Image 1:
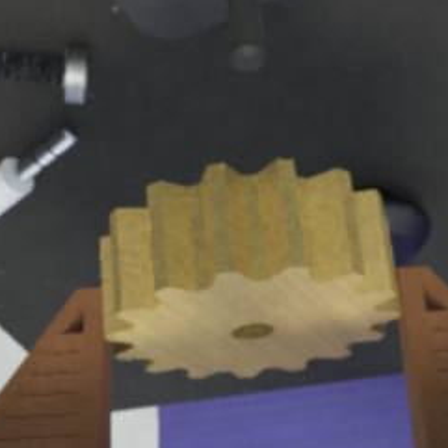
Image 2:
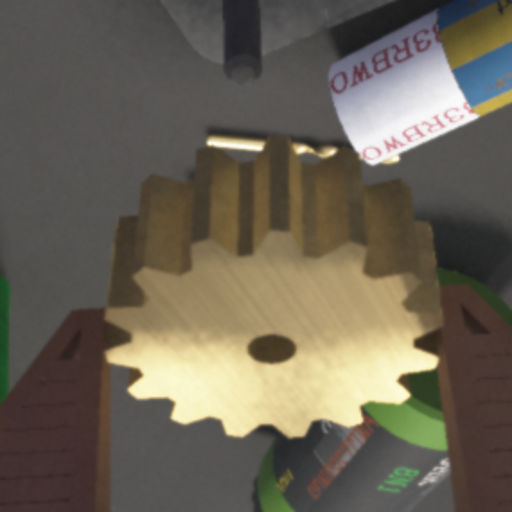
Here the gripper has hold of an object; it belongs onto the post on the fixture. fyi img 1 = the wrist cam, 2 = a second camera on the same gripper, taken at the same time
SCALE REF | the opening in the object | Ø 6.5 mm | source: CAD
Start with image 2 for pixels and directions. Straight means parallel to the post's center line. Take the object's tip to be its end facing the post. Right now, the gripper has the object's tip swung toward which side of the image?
Right

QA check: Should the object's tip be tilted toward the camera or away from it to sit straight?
The tip should be tilted 5° toward the camera.

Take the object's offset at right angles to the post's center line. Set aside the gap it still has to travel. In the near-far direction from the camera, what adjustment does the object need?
Move it nearer the camera.

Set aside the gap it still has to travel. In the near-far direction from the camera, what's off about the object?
It's too far from the camera.

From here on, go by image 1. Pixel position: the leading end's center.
x=243, y=238

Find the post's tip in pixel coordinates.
x=248, y=63

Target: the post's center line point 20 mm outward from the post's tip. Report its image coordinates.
x=256, y=160

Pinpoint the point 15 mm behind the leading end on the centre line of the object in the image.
x=252, y=329

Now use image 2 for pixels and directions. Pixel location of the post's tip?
x=243, y=75

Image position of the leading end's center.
x=271, y=259

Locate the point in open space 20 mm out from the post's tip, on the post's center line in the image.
x=246, y=174

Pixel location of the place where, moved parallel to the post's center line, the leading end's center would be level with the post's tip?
x=263, y=78

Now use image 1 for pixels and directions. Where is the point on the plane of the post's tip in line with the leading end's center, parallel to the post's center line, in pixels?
x=229, y=61
